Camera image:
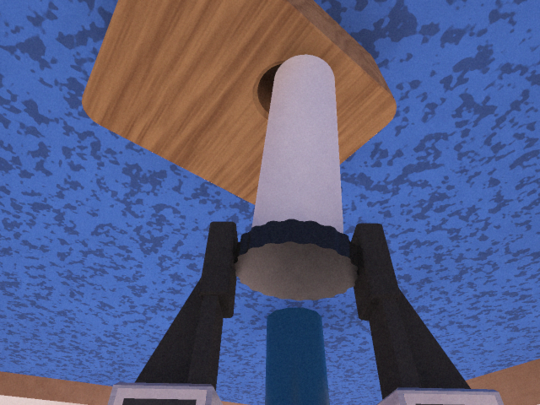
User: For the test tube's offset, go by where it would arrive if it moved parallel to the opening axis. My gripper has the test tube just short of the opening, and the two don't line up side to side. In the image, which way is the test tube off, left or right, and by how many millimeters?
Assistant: Right, 7.5 mm
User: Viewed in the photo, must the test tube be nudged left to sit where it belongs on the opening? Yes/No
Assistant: Yes
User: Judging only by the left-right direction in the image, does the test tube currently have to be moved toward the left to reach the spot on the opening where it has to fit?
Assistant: Yes
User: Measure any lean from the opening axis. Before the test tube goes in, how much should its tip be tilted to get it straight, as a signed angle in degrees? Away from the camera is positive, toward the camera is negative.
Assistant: +3.9°
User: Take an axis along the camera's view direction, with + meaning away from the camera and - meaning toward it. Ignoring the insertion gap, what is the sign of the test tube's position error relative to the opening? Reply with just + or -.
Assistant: -
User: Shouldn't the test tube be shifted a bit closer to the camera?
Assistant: No
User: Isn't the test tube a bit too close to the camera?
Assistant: Yes
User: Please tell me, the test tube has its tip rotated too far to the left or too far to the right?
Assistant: Too far to the right.
